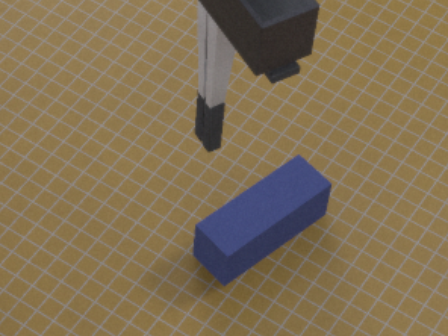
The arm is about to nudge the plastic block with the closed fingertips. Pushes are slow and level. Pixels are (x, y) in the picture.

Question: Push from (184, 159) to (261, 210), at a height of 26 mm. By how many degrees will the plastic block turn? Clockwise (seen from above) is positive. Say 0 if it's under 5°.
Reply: 0
